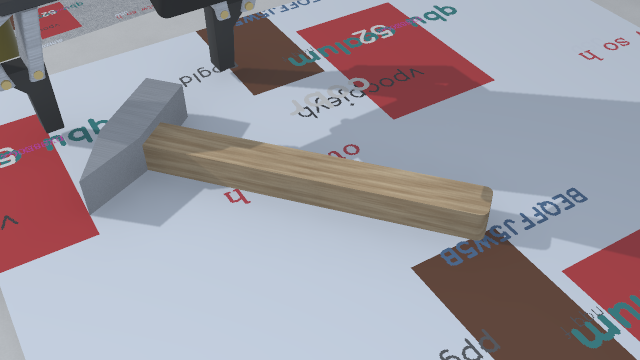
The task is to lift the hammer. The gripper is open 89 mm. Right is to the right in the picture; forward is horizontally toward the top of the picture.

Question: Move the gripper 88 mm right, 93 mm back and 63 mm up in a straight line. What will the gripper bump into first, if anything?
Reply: Nothing
